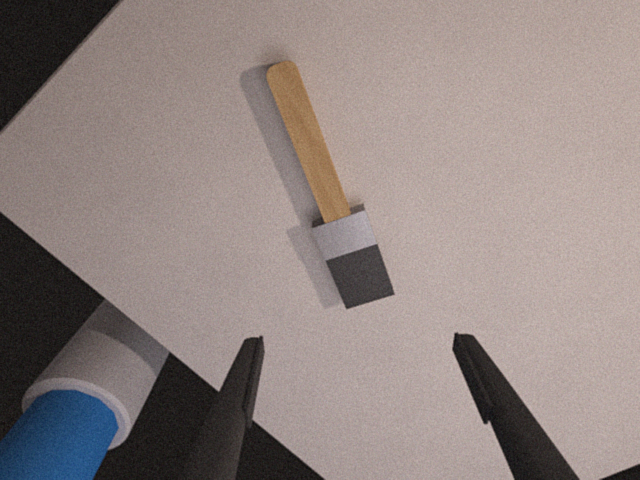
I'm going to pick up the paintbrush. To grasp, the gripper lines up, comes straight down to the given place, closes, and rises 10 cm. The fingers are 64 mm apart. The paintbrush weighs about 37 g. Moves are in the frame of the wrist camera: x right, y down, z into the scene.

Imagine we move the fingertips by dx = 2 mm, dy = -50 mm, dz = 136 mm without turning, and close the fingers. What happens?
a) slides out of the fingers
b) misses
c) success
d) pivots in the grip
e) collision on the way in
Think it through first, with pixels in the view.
Open fingertips: (294, 217) and (389, 215)
Their height above the table: 6 mm
Way in: clear.
The fingers overlap it by 7 mm from their tips.
Width at the pads: 31 mm
Once gripped, the pads press on it about 20° from head-on.
Weight: about 37 g
Center of mass: (337, 213), 4 mm horizontally from the middle of where it's gripped
The pads can hold that.
Answer: c
